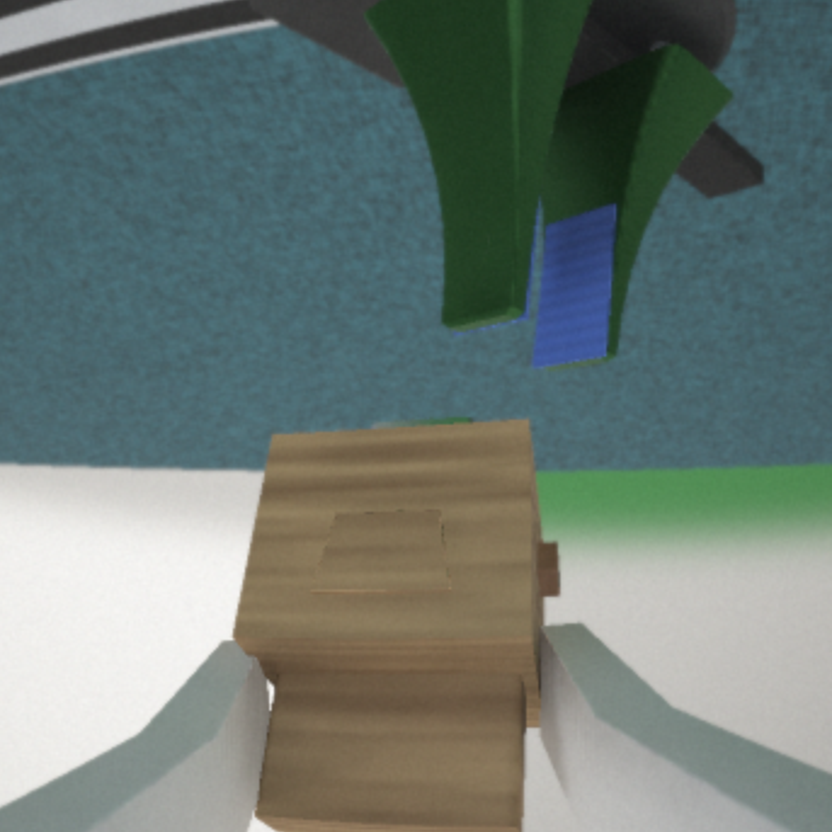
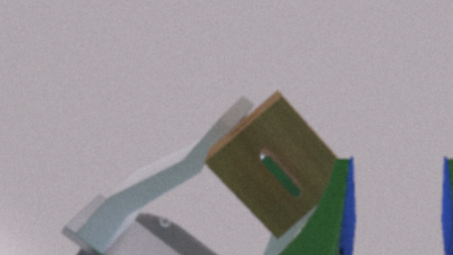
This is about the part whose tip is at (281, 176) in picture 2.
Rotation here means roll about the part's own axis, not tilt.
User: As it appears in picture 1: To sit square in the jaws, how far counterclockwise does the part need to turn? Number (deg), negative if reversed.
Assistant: -9.6
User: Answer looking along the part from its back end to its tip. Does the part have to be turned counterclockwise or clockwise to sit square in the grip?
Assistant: Clockwise
